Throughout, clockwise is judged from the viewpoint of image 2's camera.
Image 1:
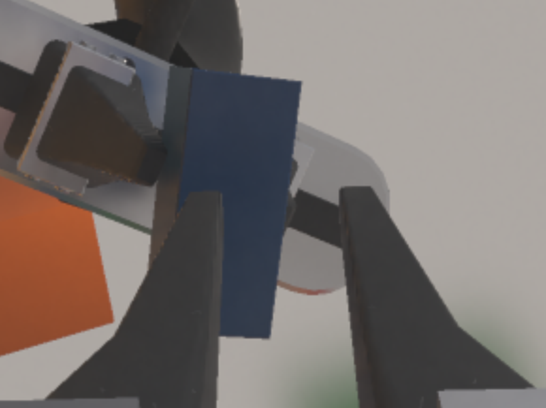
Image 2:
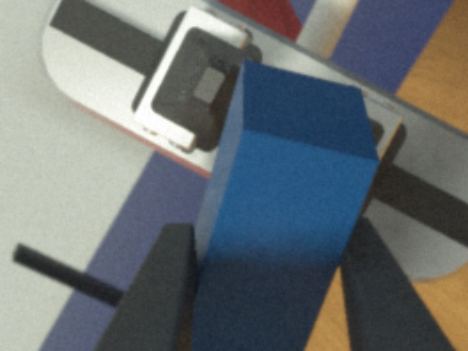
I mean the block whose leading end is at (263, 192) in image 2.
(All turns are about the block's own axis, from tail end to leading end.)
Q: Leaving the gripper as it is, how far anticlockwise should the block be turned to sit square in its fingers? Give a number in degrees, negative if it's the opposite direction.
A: 17.3
